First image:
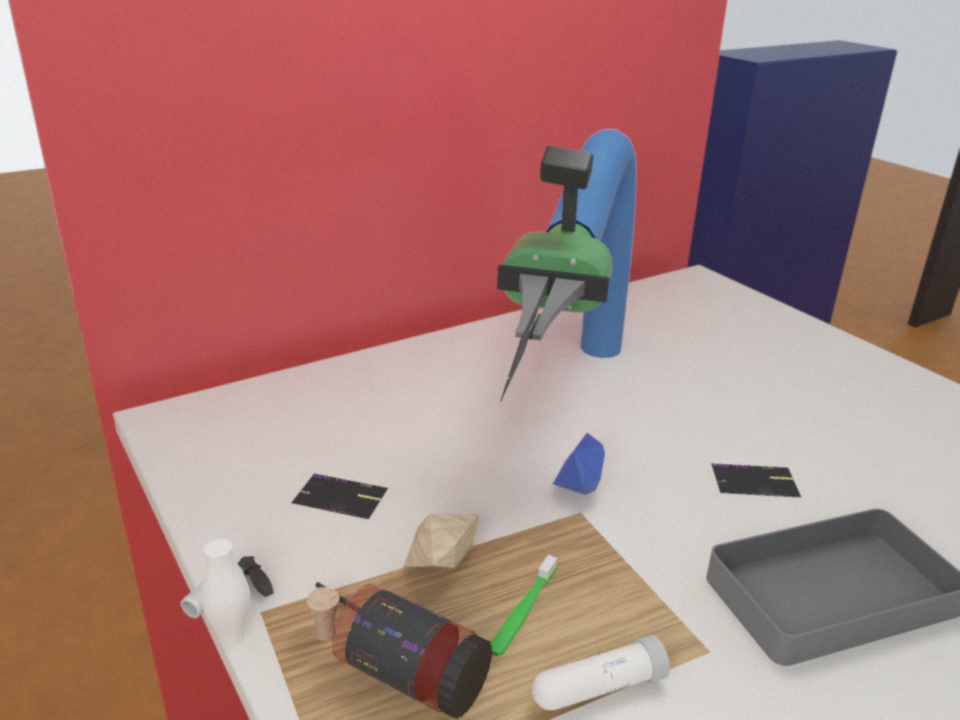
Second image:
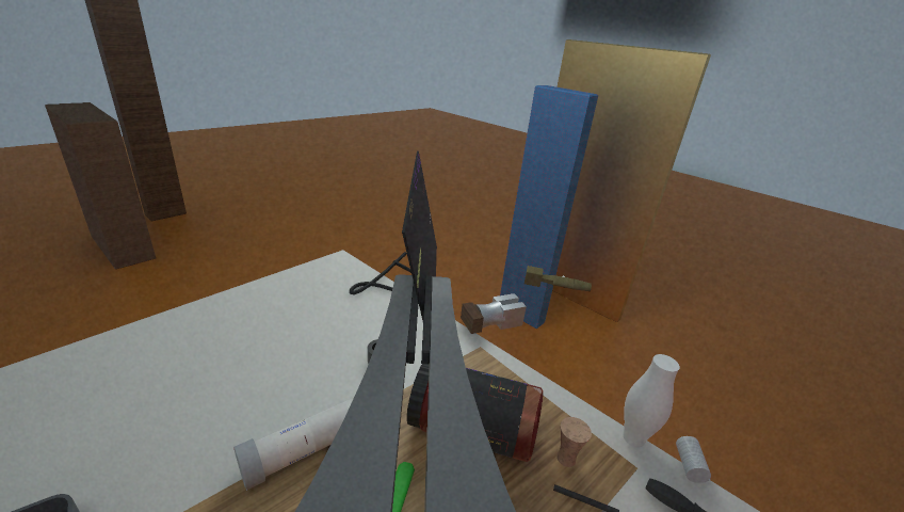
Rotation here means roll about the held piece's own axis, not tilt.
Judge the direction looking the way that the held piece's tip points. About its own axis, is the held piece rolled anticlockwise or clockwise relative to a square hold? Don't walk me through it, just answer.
anticlockwise
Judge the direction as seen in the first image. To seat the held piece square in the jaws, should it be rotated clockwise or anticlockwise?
anticlockwise
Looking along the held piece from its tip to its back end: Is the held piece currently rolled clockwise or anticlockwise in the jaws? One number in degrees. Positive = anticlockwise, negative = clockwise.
-13
